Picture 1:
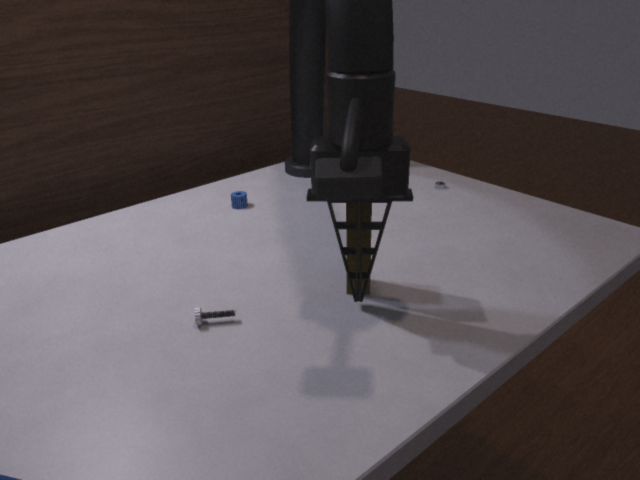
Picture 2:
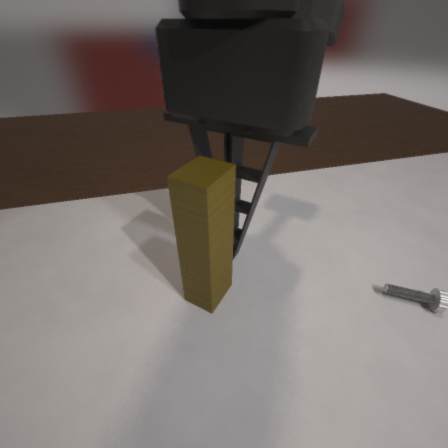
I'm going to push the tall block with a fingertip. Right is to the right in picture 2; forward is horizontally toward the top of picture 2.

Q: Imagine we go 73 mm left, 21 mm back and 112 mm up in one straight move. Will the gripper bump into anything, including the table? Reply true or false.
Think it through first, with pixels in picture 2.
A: Path of the gripper's tip: (231, 255) to (121, 154)
Height above the table: 10 mm to 122 mm
After 40 mm, a finger hits the tall block at (199, 155).
Answer: true
